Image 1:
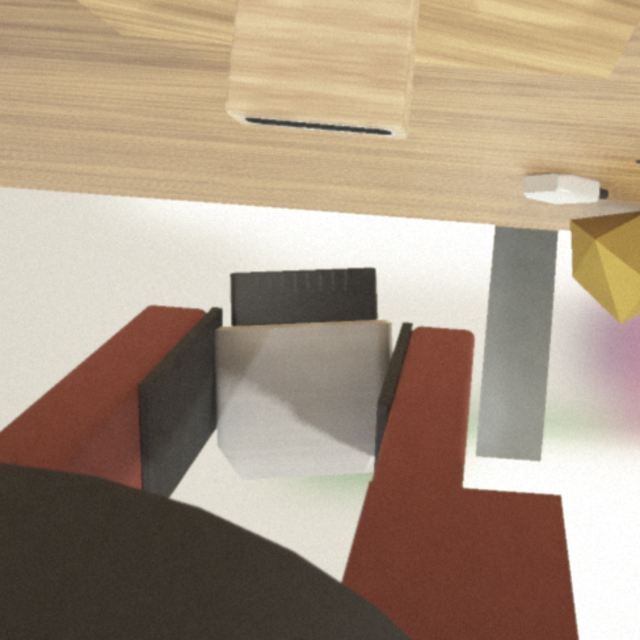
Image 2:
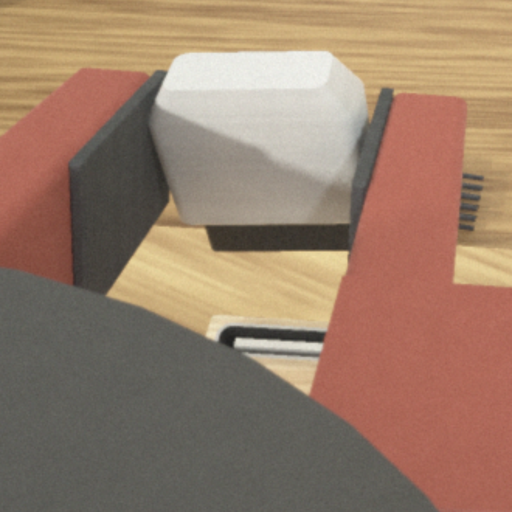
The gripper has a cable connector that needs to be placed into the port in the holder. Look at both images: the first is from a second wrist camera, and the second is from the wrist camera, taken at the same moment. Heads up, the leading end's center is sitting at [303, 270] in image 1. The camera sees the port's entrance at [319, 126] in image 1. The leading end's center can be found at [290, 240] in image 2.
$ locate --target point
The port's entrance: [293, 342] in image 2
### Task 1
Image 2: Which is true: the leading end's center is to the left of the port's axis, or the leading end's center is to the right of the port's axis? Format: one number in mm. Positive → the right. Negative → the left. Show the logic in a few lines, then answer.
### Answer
Leading end at [290, 240], port at [293, 342]
Gap along the axis ≈ 26.4 mm
Pushed straight in, it lands at [297, 338]
Its miss has a component of 3.6 px to the right
Scale that way ≈ 5.77 px/mm
Offset = 3.6 / 5.77 = 0.6 mm
=> 0.6

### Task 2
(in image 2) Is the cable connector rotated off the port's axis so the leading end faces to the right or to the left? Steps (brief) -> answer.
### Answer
Leading end at [290, 240]
30 mm back along its center line: [257, 102]
If it were straight, that would be at [282, 104]
The difference has a component of 25.0 px to the left
At about 7.07 px/mm, that's 25.0 / 7.07 = 3.5 mm
Its tail end leans asin(3.5 / 30) = 7° that way, so its leading end points to the right
=> right

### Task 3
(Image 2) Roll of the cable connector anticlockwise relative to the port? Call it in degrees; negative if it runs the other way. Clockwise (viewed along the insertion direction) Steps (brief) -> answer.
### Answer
Across its leading end, its midline runs from [212, 241] to [369, 240]
Matched to the port, that would run from [212, 242] to [369, 239]
So it's rolled about 0°
=> 0

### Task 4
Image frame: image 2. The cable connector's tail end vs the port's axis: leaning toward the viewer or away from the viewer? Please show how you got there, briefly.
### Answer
If it were straight, the cable connector would be seen about 41° from end-on
It's seen about 43° from end-on
Its tail end leans 43 - 41 = 2° away from the viewer, so its leading end points toward the viewer
=> away

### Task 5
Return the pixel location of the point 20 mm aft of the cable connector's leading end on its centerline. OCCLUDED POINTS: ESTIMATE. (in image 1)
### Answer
[307, 381]

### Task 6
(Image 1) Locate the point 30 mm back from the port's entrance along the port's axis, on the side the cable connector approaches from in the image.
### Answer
[303, 290]

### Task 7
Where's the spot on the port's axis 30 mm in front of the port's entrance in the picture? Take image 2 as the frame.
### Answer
[286, 230]

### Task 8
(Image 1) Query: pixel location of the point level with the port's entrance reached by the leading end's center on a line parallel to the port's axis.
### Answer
[317, 127]
